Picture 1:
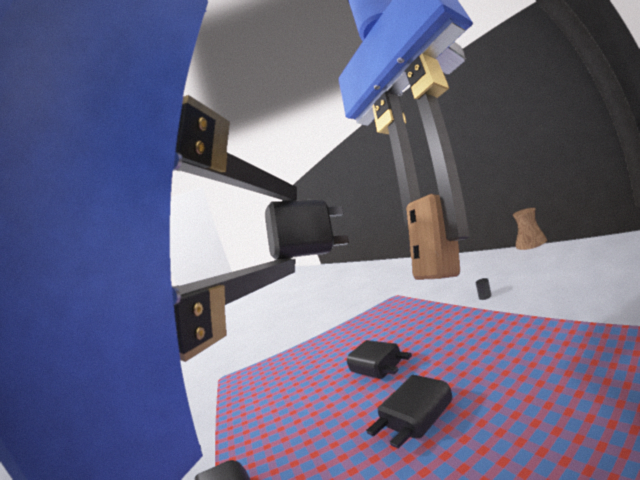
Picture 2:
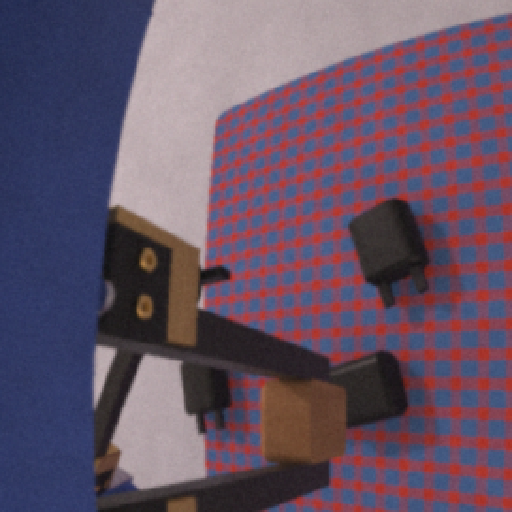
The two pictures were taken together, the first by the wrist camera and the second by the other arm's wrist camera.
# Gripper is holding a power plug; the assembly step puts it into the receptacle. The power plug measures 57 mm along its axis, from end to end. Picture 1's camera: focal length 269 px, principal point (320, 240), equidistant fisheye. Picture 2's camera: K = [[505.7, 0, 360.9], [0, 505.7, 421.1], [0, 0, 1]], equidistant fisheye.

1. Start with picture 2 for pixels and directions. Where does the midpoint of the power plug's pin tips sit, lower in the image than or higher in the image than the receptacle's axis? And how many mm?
53 mm higher

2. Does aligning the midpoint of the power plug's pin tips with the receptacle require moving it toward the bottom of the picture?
Yes

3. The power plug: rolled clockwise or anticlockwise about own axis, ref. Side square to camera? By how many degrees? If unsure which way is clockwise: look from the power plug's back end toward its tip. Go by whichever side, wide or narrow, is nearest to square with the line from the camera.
27 degrees anticlockwise

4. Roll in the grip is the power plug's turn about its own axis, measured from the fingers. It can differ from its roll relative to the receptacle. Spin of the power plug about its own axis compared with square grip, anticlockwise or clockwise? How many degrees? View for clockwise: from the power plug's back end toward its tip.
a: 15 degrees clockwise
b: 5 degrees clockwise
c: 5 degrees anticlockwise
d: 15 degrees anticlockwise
d

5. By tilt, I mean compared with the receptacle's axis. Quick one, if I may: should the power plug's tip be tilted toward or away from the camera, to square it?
Away

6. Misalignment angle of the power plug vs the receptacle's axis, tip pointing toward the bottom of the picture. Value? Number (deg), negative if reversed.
-4

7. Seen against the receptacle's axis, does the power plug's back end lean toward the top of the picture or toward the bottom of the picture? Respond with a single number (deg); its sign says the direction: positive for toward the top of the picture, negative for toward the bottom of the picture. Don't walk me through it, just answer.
-4

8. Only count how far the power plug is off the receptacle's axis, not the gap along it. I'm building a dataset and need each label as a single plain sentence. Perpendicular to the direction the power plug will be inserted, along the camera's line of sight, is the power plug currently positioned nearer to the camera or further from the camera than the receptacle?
It is positioned nearer to the camera.

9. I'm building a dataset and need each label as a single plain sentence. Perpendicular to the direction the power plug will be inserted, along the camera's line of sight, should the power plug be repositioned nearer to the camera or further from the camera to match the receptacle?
It should be repositioned further from the camera.
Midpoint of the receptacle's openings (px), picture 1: (414, 234)
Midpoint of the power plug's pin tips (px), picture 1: (344, 225)
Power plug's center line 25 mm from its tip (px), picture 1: (313, 227)
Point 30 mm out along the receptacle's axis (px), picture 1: (372, 233)
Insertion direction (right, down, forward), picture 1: [0.94, 0.00, 0.33]
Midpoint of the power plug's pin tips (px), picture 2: (210, 263)
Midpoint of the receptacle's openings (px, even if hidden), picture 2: (280, 405)
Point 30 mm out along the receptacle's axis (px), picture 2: (208, 406)
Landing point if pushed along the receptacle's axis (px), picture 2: (268, 256)
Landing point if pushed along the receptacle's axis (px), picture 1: (371, 226)

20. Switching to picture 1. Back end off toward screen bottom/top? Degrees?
Toward screen bottom, 5°

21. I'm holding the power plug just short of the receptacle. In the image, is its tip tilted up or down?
Up
